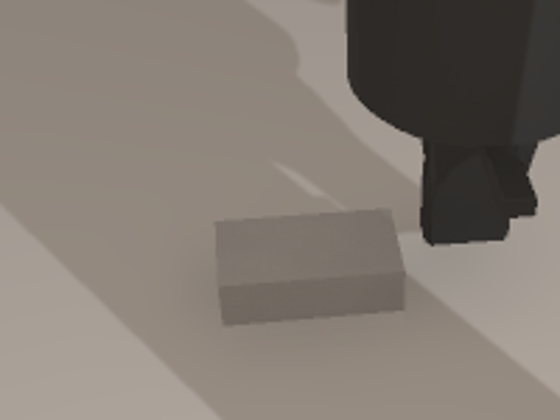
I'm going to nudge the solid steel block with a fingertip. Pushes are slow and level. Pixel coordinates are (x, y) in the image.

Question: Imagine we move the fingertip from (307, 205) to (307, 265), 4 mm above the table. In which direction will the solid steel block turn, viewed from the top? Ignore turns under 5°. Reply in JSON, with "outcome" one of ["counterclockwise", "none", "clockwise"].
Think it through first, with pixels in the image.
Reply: In the image, it goes mostly down.
The center of mass is at (308, 265). Projected to the push's height, it's at (309, 275).
The push's line passes through the center of mass.
Pushing down, through the center of mass, slides it with almost no turn.
Answer: {"outcome": "none"}
